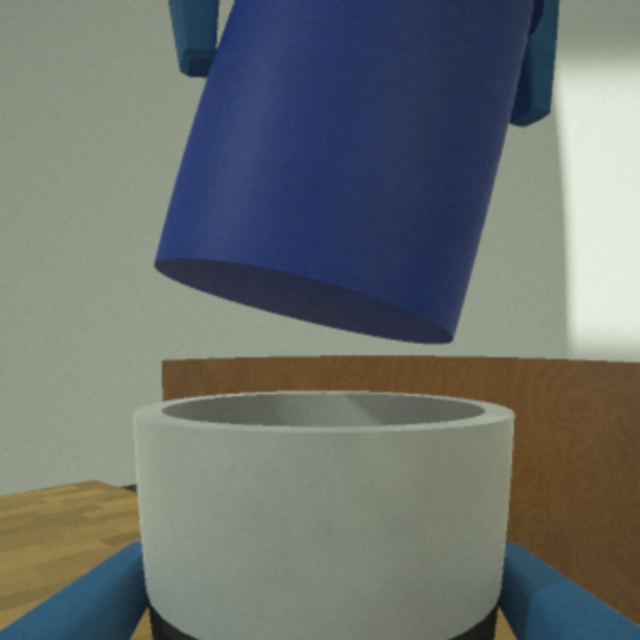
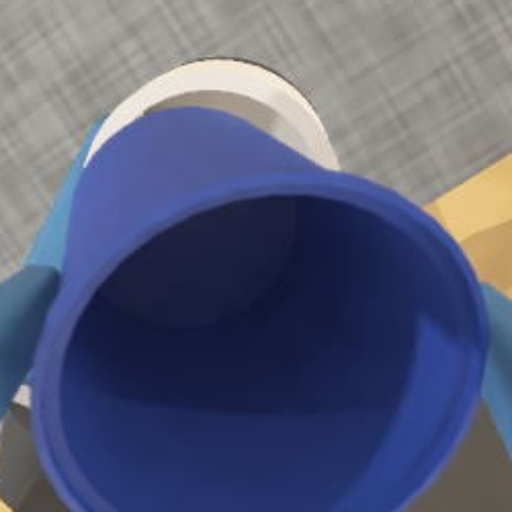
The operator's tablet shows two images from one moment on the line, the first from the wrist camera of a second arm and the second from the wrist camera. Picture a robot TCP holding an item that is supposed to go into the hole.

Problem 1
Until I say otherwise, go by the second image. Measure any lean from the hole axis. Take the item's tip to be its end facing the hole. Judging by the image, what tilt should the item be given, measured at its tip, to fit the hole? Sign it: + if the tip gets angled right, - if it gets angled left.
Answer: 14°
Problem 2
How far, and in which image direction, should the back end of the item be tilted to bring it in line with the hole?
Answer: 14° to the left
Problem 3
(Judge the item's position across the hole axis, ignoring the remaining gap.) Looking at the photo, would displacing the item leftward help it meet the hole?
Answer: No
